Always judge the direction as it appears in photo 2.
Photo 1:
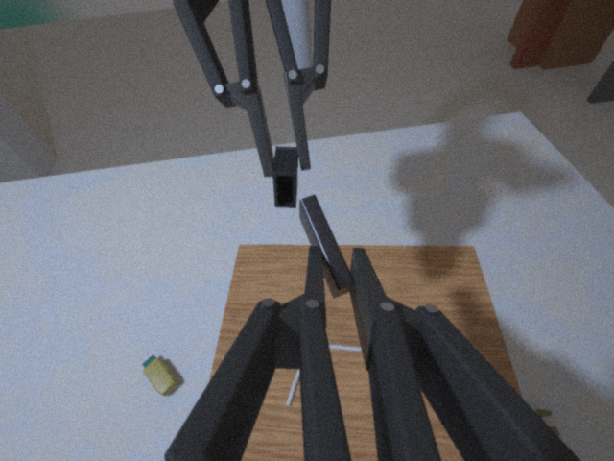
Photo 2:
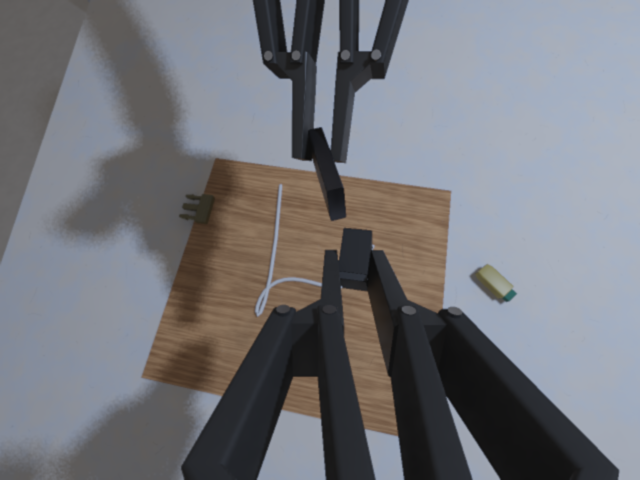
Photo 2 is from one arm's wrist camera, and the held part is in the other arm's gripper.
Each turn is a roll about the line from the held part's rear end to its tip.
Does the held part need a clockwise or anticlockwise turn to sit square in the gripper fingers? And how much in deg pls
0.5° clockwise
